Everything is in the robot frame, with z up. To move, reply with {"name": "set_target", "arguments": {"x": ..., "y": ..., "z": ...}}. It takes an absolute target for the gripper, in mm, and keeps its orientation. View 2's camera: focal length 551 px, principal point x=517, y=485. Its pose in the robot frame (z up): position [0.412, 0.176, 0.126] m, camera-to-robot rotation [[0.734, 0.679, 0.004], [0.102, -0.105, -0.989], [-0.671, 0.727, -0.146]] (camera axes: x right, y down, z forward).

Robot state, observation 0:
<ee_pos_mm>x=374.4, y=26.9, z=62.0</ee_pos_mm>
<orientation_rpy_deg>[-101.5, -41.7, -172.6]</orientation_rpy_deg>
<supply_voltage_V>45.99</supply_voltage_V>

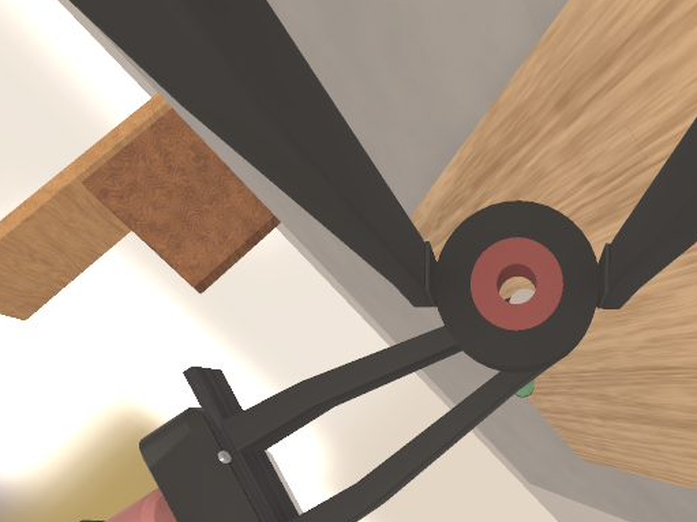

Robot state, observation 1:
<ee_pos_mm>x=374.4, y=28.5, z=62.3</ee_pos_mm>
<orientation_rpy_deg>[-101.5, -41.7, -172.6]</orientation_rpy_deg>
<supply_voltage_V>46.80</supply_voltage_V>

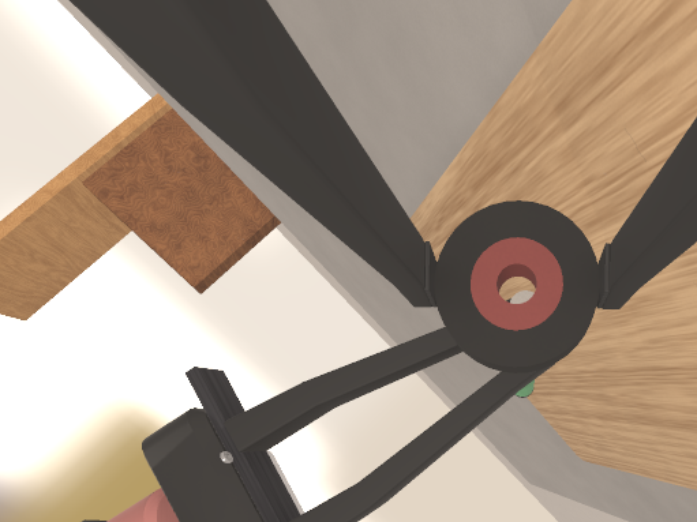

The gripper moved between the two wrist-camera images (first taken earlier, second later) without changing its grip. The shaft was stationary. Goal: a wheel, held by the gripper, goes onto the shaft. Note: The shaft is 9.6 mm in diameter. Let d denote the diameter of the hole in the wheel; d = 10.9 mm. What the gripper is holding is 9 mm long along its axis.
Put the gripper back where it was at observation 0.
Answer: {"name": "set_target", "arguments": {"x": 374.4, "y": 26.9, "z": 62.0}}
